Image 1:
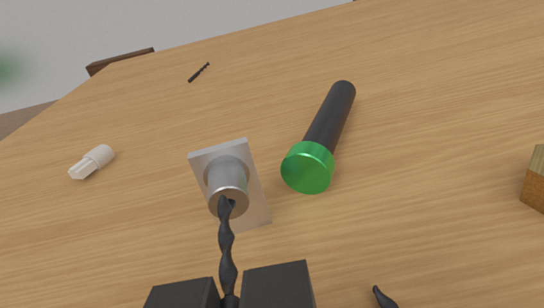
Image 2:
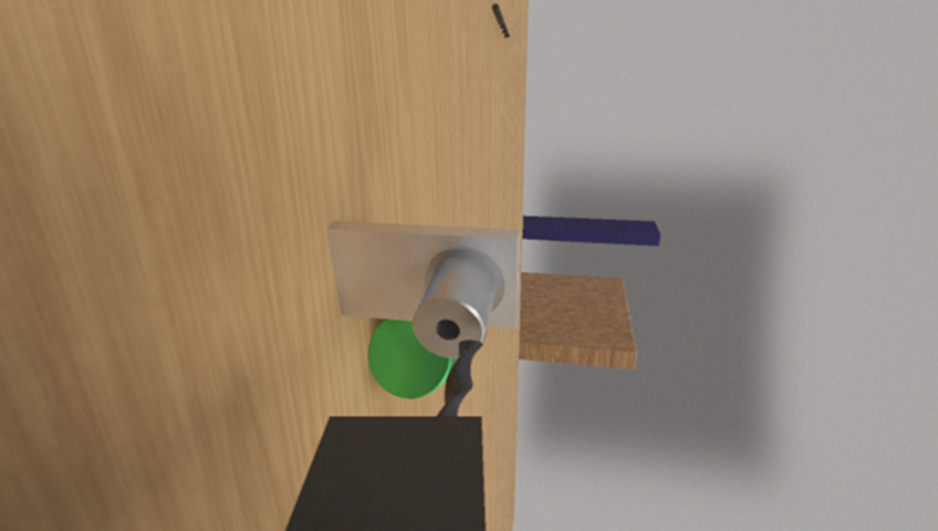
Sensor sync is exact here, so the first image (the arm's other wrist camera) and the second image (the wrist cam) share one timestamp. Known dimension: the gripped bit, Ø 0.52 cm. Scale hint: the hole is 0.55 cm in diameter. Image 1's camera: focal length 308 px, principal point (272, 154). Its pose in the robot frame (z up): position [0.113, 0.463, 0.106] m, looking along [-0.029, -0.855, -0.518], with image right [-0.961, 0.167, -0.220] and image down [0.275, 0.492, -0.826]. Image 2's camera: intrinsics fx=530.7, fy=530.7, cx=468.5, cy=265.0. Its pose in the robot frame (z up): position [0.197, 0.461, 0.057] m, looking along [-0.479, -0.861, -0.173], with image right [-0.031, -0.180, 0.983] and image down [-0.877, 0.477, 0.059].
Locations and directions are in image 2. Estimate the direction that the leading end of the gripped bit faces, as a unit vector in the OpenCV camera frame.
[0.18, -0.48, 0.86]

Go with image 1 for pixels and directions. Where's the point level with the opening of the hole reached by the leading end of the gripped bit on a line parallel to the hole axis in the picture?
(223, 192)

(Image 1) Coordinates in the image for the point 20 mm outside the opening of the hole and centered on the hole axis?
(231, 244)

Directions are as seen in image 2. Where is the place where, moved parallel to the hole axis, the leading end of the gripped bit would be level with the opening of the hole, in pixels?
(474, 331)

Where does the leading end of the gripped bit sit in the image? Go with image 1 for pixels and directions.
(224, 200)

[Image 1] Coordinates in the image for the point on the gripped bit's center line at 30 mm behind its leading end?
(228, 269)

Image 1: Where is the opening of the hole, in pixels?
(228, 204)

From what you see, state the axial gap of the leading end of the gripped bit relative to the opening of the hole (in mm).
4 mm

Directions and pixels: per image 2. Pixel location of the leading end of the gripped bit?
(470, 344)

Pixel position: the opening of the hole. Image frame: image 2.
(447, 329)

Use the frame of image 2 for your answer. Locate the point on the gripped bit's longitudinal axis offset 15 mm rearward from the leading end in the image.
(456, 395)

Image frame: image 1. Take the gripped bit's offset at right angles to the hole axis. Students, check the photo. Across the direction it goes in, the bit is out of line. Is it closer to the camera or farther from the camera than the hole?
Closer

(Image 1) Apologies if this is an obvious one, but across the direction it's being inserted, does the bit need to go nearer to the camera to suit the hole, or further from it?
further

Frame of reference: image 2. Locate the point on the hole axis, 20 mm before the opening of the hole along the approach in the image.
(423, 394)

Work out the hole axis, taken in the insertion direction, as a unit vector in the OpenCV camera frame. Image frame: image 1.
[-0.17, -0.49, 0.85]

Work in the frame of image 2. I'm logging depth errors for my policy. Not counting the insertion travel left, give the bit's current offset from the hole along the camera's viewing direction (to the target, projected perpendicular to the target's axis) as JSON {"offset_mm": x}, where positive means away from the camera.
{"offset_mm": -2}

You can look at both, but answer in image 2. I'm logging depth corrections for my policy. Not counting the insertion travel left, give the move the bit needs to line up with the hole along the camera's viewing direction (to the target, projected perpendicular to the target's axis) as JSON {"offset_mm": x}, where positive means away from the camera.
{"offset_mm": 2}

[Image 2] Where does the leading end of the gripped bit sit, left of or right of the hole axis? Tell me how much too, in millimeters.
Right, 6 mm

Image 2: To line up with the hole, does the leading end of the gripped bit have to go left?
Yes
